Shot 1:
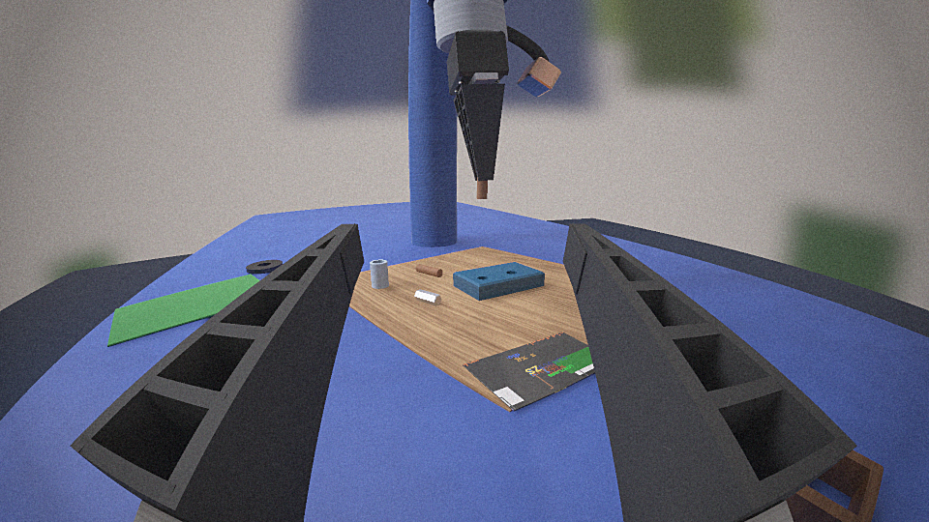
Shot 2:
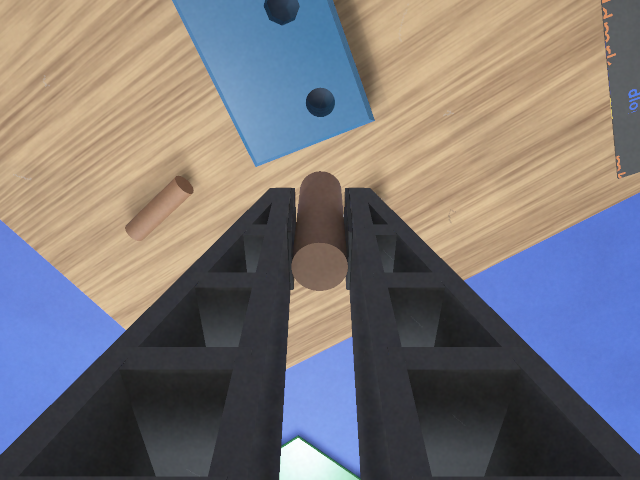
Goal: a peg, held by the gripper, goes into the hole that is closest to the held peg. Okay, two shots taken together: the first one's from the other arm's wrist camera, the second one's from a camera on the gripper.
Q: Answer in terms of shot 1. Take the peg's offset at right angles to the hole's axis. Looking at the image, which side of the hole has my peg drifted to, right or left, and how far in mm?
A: Left, 0.9 mm

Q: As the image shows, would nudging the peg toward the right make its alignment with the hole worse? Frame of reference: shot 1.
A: No

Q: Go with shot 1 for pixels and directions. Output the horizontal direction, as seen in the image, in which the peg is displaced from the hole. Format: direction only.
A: left

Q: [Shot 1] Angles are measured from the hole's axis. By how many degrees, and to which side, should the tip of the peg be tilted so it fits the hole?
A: 2° to the right

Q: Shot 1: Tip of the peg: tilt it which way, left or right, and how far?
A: 2° to the right
